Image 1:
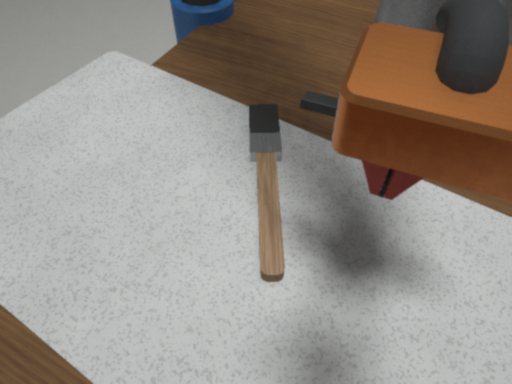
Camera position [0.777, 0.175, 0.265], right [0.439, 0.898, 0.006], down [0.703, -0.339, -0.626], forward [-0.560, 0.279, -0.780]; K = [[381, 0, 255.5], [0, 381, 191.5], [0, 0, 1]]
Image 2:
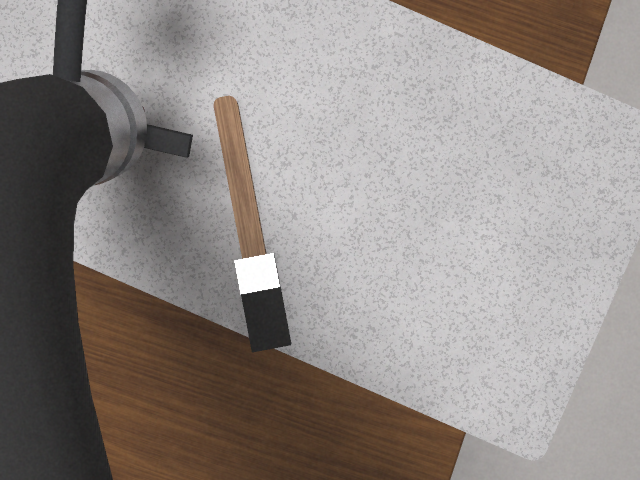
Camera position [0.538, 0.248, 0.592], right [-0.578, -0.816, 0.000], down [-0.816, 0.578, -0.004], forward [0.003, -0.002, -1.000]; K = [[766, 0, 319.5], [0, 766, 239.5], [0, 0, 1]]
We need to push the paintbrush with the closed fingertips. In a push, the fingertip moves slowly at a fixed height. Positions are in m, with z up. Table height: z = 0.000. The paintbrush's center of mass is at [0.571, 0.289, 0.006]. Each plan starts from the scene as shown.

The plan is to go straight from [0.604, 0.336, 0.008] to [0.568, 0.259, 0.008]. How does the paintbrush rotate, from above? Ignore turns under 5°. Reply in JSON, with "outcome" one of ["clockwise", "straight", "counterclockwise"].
{"outcome": "clockwise"}

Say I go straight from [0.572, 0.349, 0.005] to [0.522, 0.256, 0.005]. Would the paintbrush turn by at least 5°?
Yes

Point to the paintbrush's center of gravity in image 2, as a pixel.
[251, 238]

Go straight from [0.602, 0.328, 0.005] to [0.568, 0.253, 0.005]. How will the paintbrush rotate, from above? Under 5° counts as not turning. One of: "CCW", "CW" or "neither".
CW

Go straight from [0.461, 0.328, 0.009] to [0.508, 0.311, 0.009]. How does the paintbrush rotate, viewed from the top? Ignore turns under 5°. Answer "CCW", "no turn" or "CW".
no turn

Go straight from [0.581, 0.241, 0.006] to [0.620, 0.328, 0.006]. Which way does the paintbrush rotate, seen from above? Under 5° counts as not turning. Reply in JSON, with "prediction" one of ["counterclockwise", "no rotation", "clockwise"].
{"prediction": "counterclockwise"}
